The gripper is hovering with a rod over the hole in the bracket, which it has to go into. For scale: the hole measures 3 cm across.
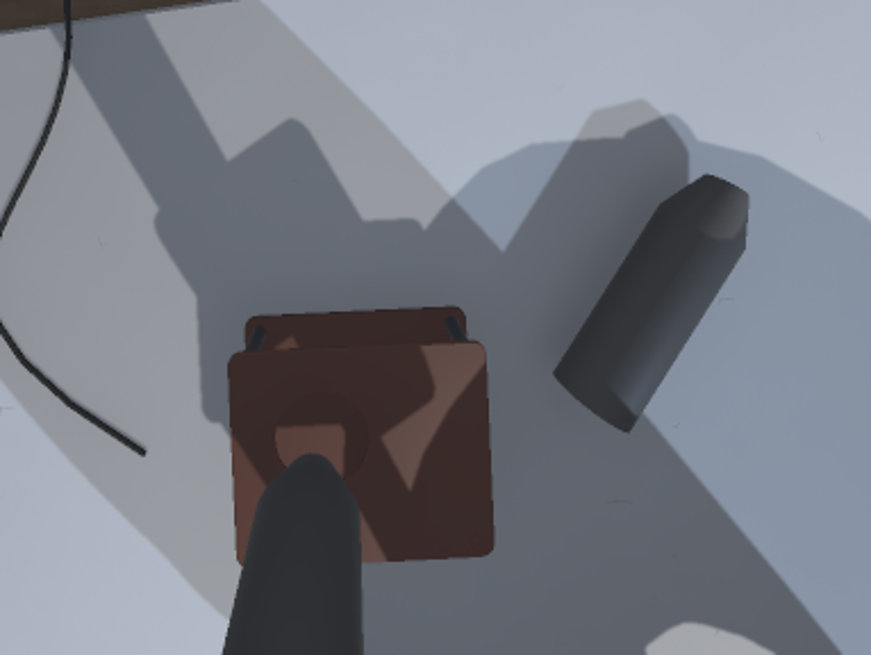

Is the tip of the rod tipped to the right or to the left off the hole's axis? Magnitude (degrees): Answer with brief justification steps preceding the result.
Tip at (311, 477)
30 mm back along its center line: (303, 563)
If it were straight, that would be at (304, 563)
The difference has a component of 1.1 px to the left
At about 4.16 px/mm, that's 1.1 / 4.16 = 0.3 mm
Its tail end leans asin(0.3 / 30) = 1° that way, so its tip points to the right
So: 1 degree right
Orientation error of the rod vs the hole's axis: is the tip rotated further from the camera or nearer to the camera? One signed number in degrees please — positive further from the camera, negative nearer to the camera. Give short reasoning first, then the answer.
If it were straight, the rod would be seen about 35° from end-on
It's seen about 35° from end-on
Its tail end leans 35 - 35 = 0°
So: 0
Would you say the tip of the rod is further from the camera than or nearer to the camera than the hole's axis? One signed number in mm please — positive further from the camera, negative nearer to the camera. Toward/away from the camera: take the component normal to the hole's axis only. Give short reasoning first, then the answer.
Tip at (311, 477), hole at (322, 440)
Gap along the axis ≈ 10.9 mm
Pushed straight in, it lands at (314, 454)
Its miss has a component of 14.4 px further from the camera
Scale that way ≈ 3.15 px/mm
Offset = 14.4 / 3.15 = 4.6 mm
So: +4.6
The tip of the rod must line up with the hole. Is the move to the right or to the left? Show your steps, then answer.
Tip at (311, 477), hole at (322, 440)
Gap along the axis ≈ 10.9 mm
Pushed straight in, it lands at (314, 454)
Its miss has a component of 7.0 px to the left
Scale that way ≈ 3.16 px/mm
Offset = 7.0 / 3.16 = 2.2 mm
So: Right
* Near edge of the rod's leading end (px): (313, 453)
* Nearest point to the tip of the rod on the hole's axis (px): (320, 463)
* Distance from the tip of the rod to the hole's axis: 5.1 mm
